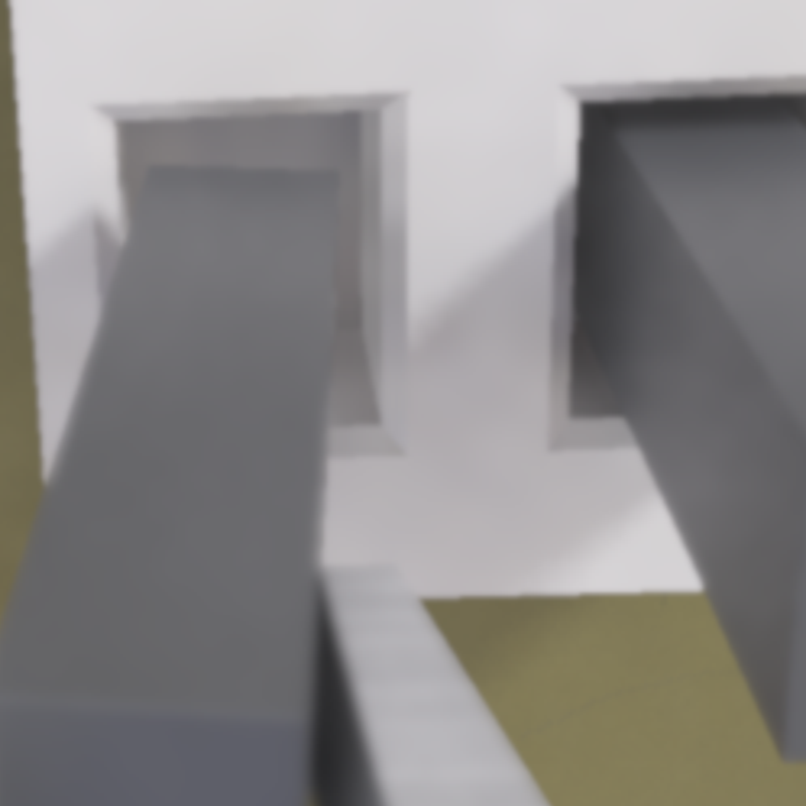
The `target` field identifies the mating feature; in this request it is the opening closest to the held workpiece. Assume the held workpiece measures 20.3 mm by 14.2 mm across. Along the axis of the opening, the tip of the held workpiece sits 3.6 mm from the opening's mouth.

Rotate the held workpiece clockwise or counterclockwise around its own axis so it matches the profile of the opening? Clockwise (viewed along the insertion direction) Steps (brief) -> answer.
Across its tip, its midline runs from x=148, y=289 to x=334, y=297
Matched to the opening, that would run from x=148, y=294 to x=334, y=293
So it's rolled about 3° clockwise
Answer: Counterclockwise
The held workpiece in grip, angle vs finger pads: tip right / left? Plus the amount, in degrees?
Right, 9°
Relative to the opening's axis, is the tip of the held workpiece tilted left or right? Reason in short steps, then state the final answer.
Tip at x=241, y=293
50 mm back along its center line: x=186, y=623
If it were straight, that would be at x=265, y=623
The difference has a component of 78.7 px left
At about 18.22 px/mm, that's 78.7 / 18.22 = 4.3 mm
Its tail end leans asin(4.3 / 50) = 5° that way, so its tip points right
Answer: Right
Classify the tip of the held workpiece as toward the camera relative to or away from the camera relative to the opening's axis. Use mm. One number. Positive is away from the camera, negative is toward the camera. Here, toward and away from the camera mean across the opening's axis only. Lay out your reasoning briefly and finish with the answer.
Tip at x=241, y=293, opening at x=252, y=285
Gap along the axis ≈ 3.6 mm
Pushed straight in, it lands at x=239, y=276
Its miss has a component of 9.4 px toward the camera
Scale that way ≈ 11.99 px/mm
Offset = 9.4 / 11.99 = 0.8 mm
Answer: -0.8
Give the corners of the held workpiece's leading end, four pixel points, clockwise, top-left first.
x=149, y=163, x=339, y=169, x=329, y=418, x=148, y=410
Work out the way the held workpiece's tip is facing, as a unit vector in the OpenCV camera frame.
[0.13, -0.38, 0.91]
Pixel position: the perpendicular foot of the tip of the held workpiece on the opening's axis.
x=253, y=302
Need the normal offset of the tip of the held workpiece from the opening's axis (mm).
1.2 mm
